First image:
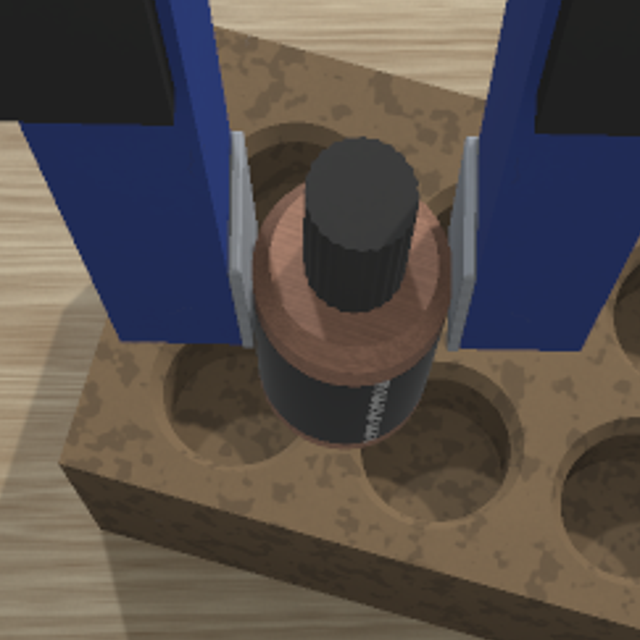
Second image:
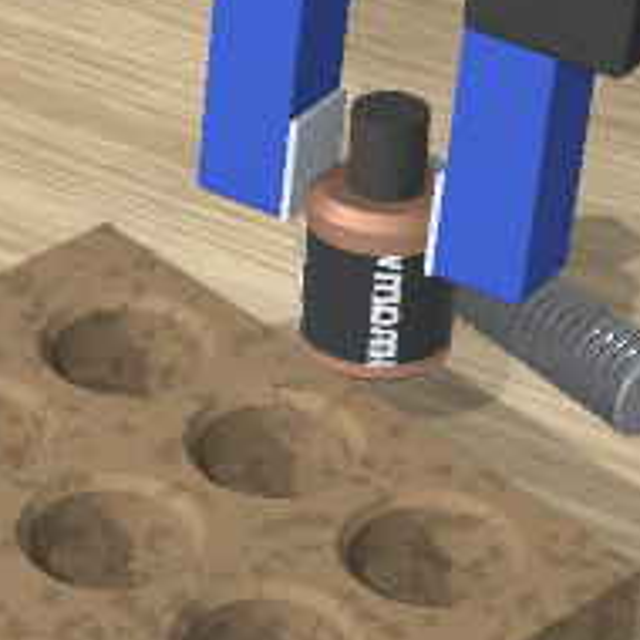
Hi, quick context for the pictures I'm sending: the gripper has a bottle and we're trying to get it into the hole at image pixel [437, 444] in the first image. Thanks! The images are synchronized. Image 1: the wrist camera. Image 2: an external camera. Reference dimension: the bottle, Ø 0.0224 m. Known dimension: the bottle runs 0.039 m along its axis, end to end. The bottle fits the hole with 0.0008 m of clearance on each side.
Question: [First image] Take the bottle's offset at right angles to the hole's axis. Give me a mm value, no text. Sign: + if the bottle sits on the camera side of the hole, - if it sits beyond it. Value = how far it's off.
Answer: 2

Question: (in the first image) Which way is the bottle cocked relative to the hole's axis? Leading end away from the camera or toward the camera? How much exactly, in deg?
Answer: away, 5°

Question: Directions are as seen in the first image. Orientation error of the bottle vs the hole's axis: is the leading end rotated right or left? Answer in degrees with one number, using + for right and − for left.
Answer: -3

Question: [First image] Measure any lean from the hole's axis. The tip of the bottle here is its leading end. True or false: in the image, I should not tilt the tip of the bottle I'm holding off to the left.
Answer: True

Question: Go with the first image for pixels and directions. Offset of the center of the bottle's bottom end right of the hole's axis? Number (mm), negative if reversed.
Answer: -15

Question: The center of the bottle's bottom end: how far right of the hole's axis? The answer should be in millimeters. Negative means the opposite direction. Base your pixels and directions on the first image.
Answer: -15
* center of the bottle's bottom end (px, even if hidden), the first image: [342, 372]
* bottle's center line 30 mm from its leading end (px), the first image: [356, 247]
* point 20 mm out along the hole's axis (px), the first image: [450, 378]
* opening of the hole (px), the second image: [274, 441]
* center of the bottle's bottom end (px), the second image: [373, 350]
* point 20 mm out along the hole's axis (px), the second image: [281, 333]
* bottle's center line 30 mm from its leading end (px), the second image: [387, 166]
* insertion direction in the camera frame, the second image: [-0.04, 0.78, 0.62]
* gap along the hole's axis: 22 mm
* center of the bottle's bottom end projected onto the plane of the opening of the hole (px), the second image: [364, 473]
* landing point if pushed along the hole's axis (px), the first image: [342, 448]
